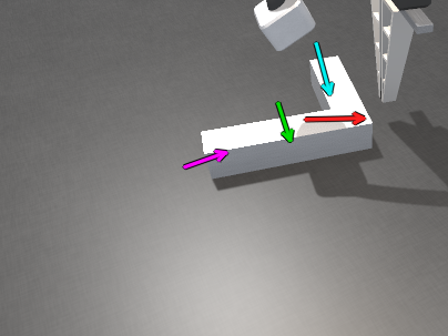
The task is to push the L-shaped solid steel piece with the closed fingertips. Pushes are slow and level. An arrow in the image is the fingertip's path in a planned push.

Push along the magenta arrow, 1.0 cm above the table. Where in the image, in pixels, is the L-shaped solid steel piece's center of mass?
(307, 121)

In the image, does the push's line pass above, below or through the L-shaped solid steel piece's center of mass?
Through it

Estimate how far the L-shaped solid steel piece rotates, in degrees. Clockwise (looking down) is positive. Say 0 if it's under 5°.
0
